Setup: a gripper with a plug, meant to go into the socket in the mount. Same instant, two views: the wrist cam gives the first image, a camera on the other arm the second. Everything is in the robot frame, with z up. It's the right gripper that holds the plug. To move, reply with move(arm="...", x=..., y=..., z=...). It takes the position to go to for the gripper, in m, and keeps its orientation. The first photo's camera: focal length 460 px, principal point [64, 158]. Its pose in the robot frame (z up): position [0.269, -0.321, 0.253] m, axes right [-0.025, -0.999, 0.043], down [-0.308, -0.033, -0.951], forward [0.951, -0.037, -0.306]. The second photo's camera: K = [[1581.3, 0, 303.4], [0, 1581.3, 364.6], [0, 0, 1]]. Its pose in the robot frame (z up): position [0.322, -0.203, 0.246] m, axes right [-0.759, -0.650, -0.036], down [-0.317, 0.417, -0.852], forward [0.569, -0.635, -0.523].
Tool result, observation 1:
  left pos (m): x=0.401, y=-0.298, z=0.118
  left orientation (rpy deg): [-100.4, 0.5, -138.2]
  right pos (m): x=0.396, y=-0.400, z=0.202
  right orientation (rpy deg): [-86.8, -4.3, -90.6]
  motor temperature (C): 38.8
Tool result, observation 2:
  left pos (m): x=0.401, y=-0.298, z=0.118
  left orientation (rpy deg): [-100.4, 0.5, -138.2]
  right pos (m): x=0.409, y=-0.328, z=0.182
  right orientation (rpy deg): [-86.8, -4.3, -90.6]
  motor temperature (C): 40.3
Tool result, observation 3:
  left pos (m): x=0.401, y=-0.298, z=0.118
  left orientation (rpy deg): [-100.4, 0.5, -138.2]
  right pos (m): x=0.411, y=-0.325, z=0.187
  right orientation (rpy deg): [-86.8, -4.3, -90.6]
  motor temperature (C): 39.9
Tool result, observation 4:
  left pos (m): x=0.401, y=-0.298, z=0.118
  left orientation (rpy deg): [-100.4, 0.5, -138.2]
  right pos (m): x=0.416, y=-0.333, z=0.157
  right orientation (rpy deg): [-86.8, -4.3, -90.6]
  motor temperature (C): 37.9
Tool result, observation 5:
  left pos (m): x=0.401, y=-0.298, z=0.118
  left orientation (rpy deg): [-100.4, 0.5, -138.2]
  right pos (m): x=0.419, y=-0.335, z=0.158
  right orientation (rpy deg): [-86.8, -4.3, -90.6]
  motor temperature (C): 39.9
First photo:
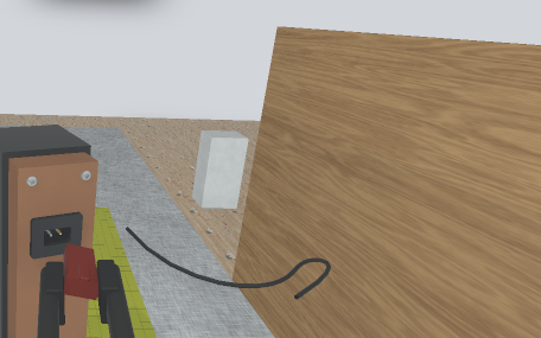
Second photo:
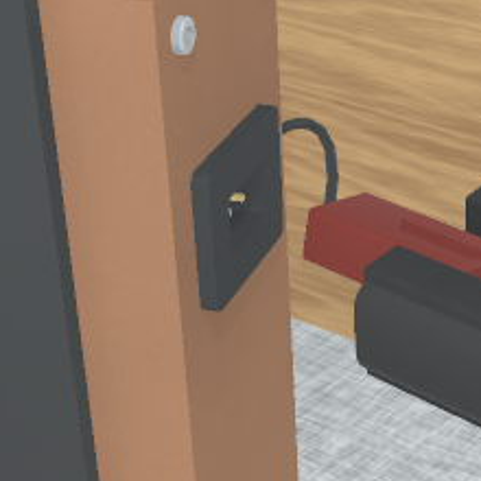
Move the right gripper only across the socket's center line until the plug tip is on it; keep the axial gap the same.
move(arm="right", x=0.417, y=-0.330, z=0.162)
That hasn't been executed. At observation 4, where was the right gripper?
x=0.416, y=-0.333, z=0.157
